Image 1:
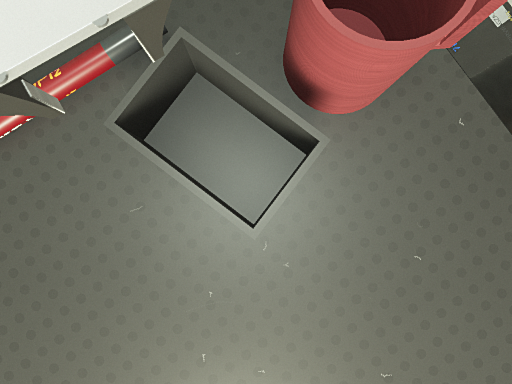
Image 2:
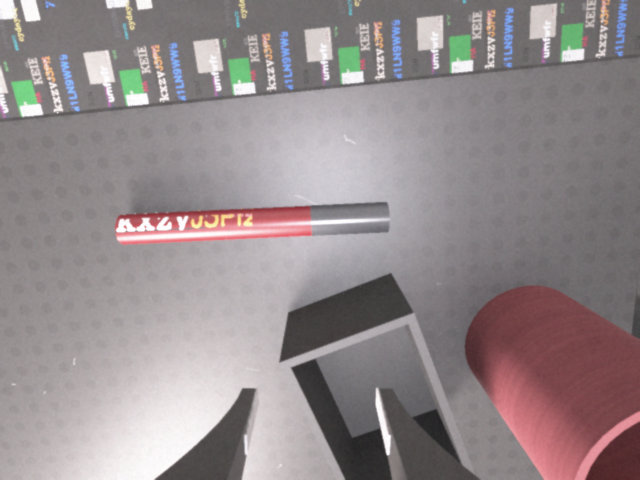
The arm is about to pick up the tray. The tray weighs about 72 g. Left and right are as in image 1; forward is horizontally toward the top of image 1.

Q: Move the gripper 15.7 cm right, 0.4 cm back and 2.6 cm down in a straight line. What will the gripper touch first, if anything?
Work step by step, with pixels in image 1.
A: Path of the gripper's tip: [105, 80] to [435, 106]
Height above the table: 8.1 cm to 5.5 cm
After 6.6 cm, a finger hits the mug at [321, 12].
Answer: The mug
